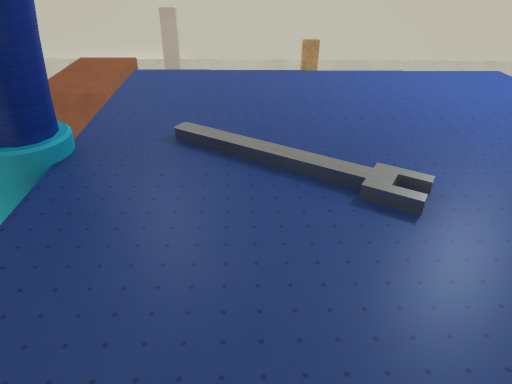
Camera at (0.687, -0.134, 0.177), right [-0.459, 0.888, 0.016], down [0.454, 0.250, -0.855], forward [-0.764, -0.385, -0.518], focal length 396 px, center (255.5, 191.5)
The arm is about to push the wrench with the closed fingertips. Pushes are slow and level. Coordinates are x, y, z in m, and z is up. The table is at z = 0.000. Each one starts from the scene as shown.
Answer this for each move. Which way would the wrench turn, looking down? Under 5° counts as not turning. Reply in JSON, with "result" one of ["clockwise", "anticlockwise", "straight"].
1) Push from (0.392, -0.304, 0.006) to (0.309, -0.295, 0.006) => {"result": "clockwise"}
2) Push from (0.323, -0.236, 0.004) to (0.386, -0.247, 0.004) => {"result": "clockwise"}
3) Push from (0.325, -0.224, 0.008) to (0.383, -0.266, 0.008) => {"result": "straight"}
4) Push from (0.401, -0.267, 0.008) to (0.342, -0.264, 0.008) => {"result": "clockwise"}
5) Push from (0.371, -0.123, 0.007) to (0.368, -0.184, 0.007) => {"result": "straight"}
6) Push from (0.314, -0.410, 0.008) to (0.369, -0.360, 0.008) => {"result": "anticlockwise"}
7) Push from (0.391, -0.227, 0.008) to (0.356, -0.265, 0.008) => {"result": "straight"}
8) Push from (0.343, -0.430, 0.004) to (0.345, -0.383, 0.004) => {"result": "straight"}
